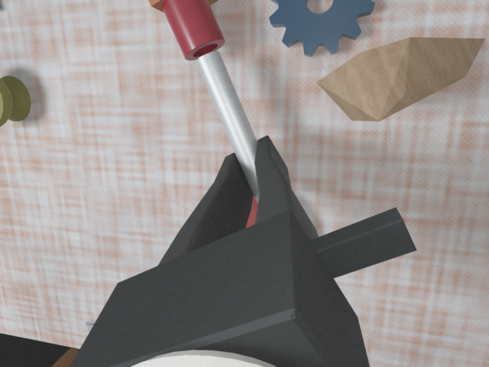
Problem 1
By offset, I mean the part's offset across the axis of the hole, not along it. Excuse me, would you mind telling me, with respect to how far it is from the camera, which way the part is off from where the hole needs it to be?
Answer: Too near the camera
